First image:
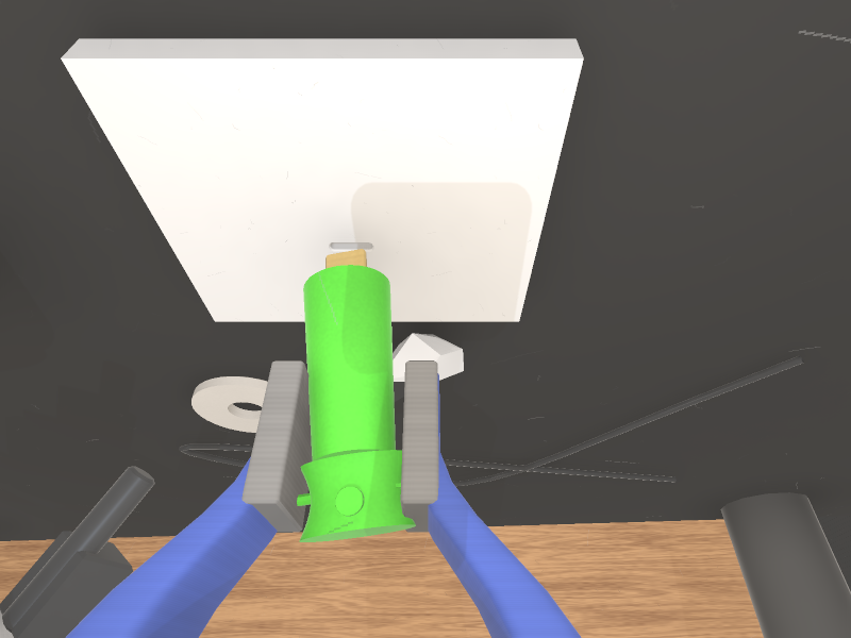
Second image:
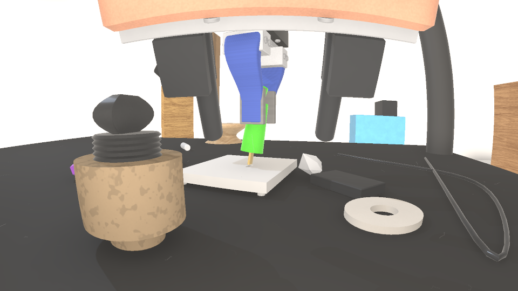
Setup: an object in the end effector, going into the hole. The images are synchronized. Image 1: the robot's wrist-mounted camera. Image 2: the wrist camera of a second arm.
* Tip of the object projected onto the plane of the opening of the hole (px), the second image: (249, 166)
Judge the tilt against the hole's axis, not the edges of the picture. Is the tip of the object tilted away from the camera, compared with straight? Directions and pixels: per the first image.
No
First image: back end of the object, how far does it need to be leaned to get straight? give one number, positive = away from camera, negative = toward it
-5.1°
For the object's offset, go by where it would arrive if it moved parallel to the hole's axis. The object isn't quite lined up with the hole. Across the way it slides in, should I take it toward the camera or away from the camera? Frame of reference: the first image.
toward
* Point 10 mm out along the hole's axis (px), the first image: (347, 277)
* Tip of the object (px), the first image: (345, 254)
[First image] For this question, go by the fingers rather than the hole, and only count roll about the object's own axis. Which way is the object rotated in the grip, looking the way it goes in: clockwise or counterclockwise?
counterclockwise
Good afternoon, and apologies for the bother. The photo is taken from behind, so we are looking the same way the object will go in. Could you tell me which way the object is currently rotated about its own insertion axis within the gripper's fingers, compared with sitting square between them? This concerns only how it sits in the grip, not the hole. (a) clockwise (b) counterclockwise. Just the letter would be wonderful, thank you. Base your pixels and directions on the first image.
b
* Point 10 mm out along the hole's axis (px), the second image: (249, 153)
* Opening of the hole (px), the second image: (249, 165)
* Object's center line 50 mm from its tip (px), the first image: (354, 458)
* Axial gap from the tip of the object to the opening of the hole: 2 mm
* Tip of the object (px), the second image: (249, 164)
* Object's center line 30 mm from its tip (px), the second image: (255, 128)
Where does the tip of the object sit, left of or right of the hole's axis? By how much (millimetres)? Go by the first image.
Left, 1 mm
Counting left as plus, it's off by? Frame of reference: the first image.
1 mm
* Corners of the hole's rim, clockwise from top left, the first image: (329, 243), (371, 243), (372, 250), (331, 250)
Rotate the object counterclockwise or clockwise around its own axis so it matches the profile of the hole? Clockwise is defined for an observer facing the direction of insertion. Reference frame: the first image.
Clockwise
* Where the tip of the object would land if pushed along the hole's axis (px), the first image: (346, 249)
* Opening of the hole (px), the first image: (351, 247)
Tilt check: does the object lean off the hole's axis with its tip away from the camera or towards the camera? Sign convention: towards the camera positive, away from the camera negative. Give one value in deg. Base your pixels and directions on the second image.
3.6
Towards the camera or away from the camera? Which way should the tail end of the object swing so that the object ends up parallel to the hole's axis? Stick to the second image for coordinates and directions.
Towards
